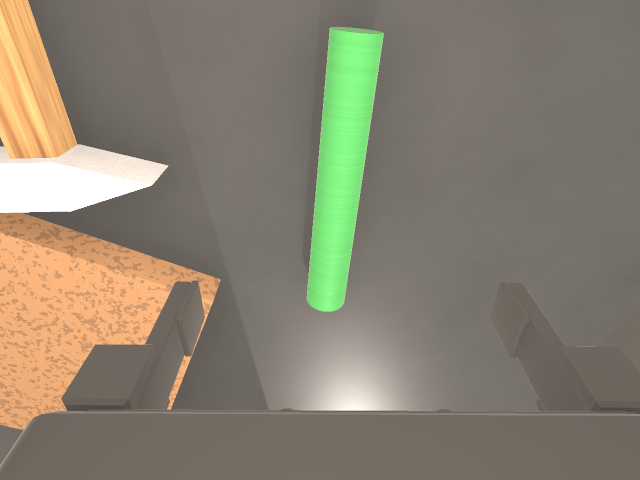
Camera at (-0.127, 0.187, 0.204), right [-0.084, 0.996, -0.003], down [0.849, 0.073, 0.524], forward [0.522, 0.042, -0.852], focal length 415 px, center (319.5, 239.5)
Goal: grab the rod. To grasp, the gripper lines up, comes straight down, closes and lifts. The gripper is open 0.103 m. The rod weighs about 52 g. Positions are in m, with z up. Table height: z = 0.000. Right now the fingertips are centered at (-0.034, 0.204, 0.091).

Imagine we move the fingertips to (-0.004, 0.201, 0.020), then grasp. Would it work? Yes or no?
No

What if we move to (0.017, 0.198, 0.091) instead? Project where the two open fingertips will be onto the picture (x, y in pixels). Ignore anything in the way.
(194, 392) and (442, 393)

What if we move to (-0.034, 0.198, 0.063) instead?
(204, 254) and (456, 255)
